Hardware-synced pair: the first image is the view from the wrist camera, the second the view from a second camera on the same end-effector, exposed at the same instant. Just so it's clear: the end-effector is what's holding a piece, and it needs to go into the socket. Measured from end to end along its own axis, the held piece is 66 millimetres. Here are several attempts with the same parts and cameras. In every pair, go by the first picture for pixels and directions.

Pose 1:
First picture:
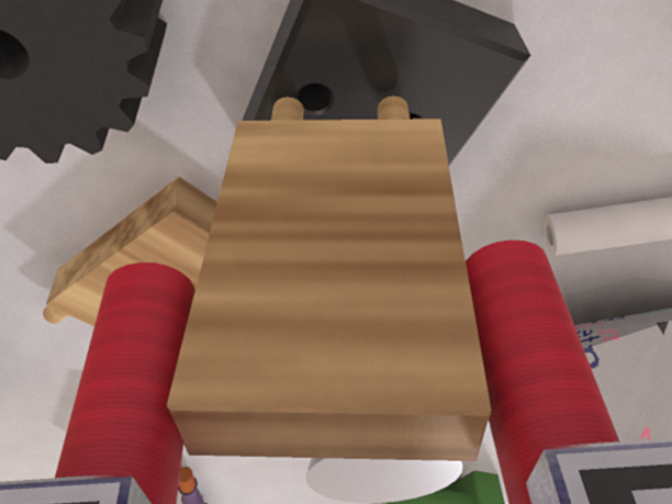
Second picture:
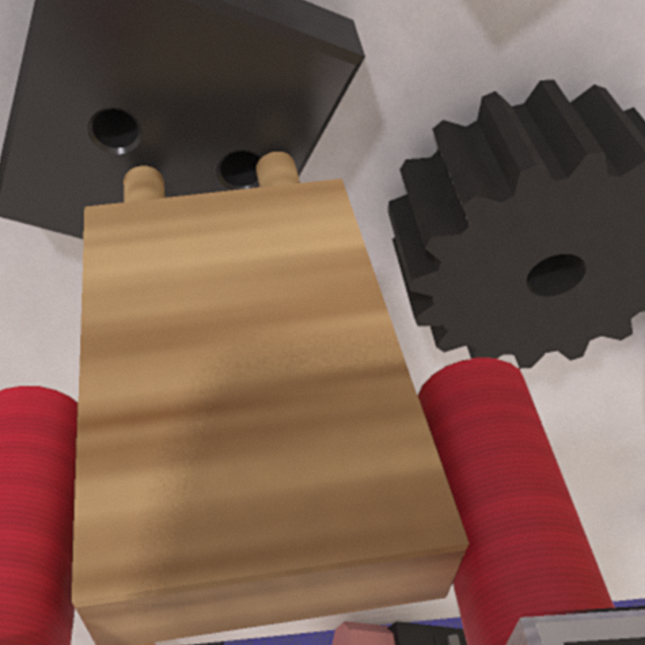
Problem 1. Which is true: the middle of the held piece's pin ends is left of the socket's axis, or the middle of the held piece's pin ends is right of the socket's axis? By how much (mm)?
4.0 mm left
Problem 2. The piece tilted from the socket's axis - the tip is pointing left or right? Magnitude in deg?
5° right
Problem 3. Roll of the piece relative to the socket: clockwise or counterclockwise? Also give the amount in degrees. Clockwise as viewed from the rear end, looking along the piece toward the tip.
25° counterclockwise
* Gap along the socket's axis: 1.6 mm

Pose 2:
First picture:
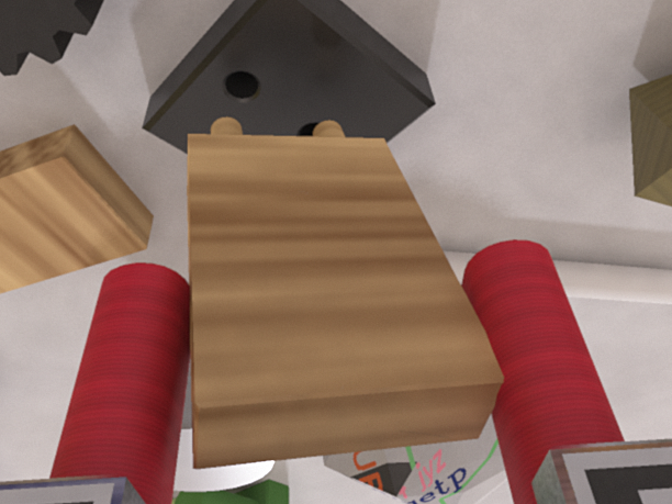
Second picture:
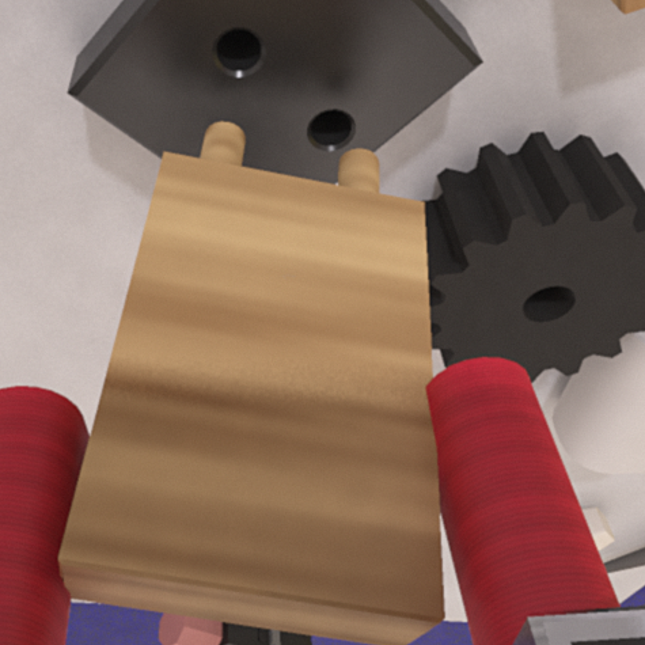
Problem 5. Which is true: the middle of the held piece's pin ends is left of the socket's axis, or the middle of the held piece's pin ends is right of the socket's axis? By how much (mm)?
0.4 mm left
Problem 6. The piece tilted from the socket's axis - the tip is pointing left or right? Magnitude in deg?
8° left
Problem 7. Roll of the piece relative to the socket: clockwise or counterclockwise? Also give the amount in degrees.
34° counterclockwise
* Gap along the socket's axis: 10.3 mm

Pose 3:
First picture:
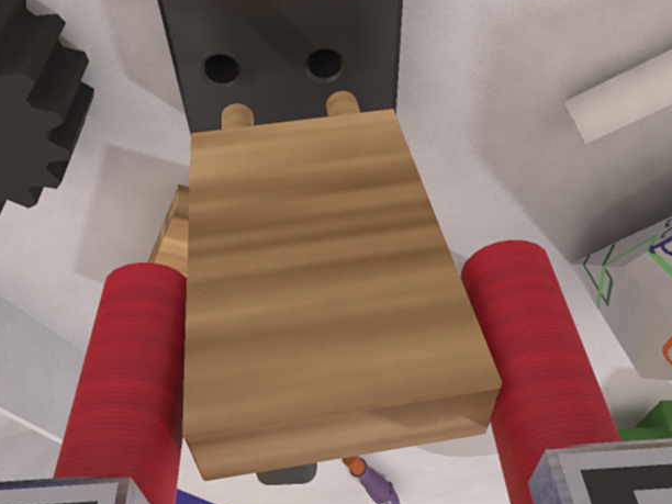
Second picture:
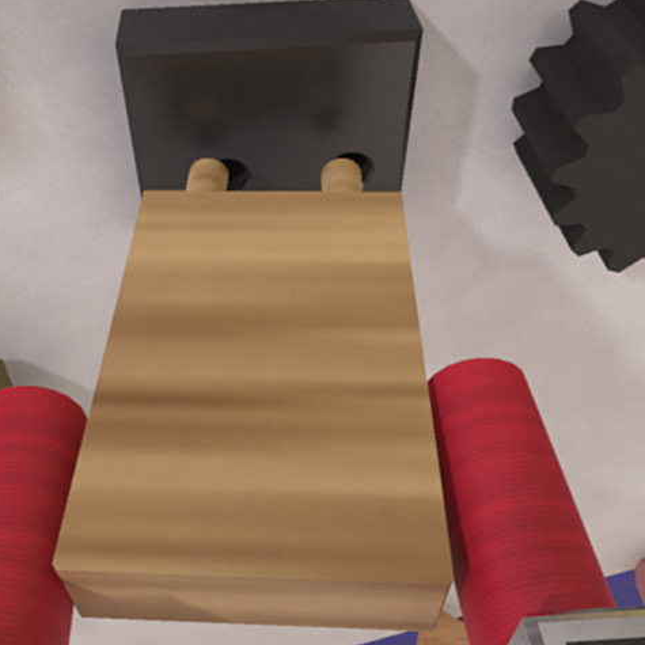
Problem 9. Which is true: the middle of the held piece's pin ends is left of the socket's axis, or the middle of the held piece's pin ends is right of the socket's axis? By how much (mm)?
3.3 mm right
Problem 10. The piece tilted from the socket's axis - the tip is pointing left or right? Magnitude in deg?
6° left
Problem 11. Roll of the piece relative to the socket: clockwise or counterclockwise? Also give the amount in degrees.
0°
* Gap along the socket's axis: 6.4 mm

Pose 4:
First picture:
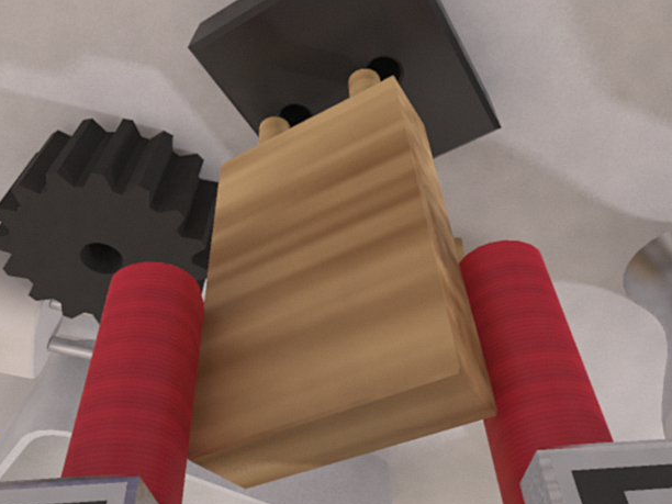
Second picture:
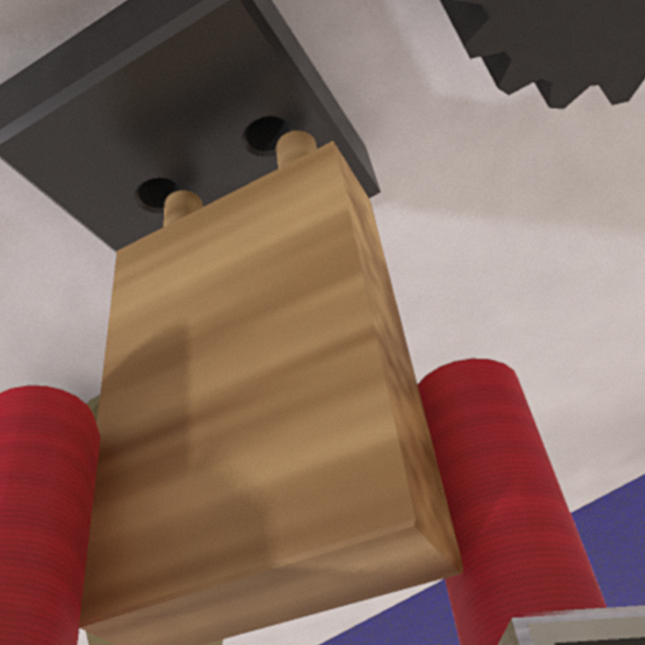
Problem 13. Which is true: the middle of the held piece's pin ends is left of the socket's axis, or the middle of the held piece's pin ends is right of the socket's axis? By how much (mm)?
3.8 mm left
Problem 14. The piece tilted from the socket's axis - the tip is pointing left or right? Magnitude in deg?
5° left
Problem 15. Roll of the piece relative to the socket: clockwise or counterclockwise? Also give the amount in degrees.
1° clockwise
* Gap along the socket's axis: 2.5 mm

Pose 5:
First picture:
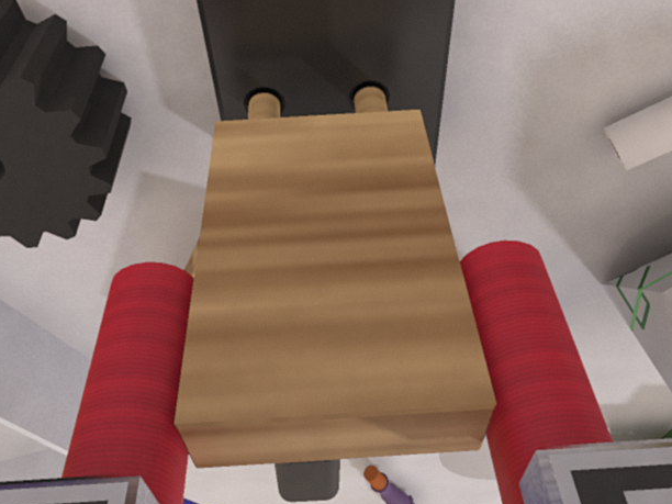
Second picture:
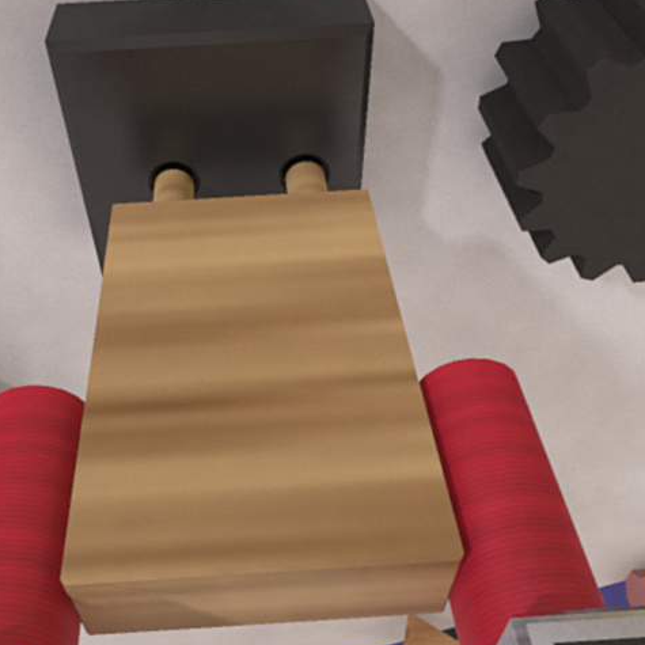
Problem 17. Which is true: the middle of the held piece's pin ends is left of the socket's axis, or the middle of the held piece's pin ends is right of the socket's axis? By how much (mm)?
0.0 mm
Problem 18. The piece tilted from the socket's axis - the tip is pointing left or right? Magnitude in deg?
0°
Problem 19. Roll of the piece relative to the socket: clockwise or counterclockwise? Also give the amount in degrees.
0°
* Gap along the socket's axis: 0.2 mm

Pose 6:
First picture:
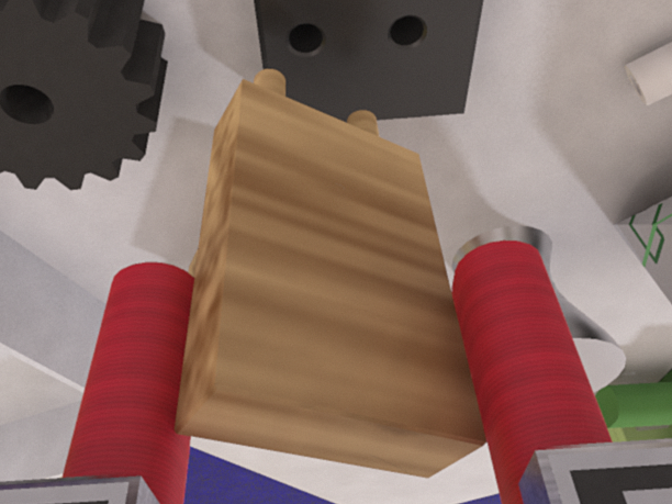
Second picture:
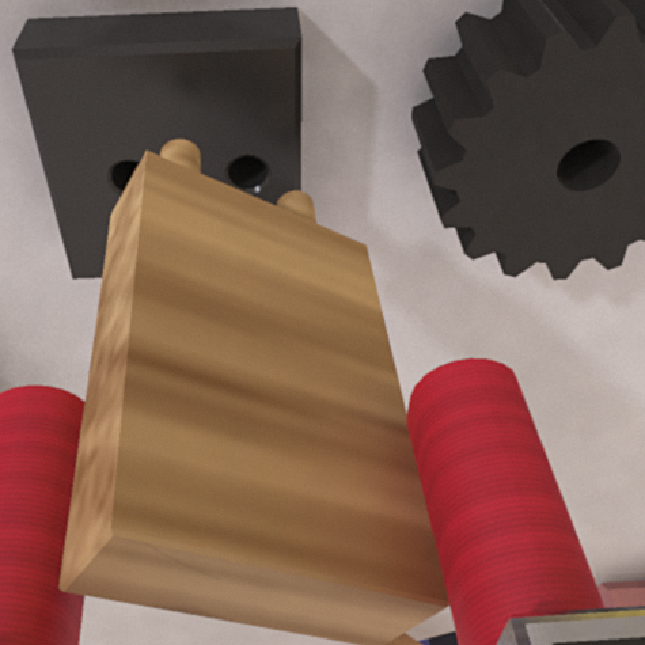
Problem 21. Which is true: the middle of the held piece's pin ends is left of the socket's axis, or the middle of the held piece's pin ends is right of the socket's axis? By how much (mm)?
9.7 mm left
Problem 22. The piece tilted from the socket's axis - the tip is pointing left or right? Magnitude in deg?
1° right
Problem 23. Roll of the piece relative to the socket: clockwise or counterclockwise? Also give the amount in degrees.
32° clockwise
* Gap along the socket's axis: 11.4 mm
